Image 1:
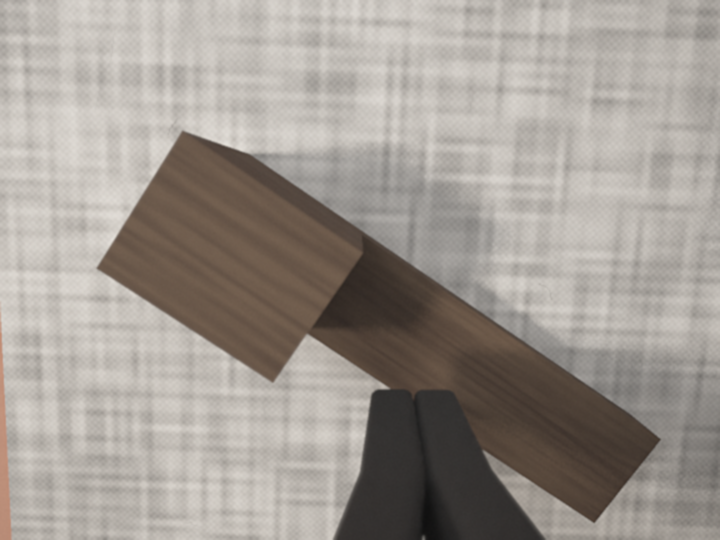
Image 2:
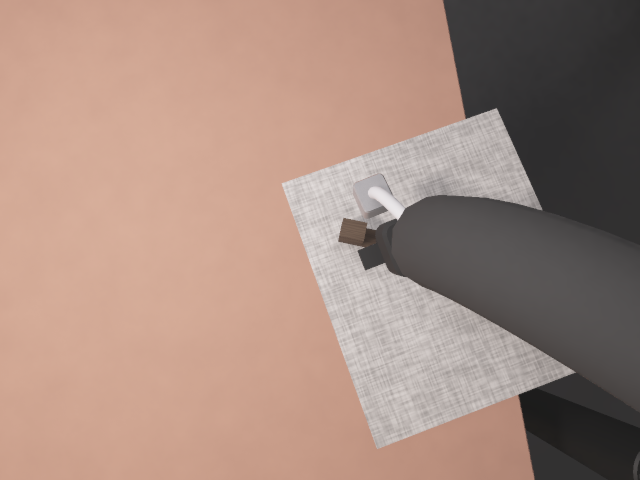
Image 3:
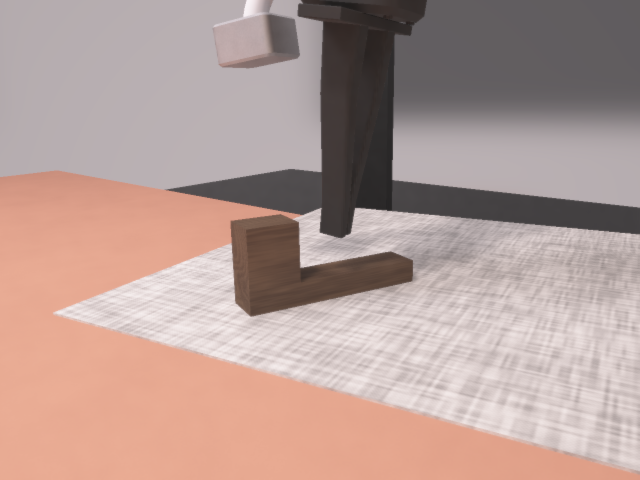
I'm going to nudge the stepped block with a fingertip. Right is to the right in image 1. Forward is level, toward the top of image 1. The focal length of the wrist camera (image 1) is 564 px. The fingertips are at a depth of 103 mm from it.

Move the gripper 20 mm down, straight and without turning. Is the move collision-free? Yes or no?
Yes
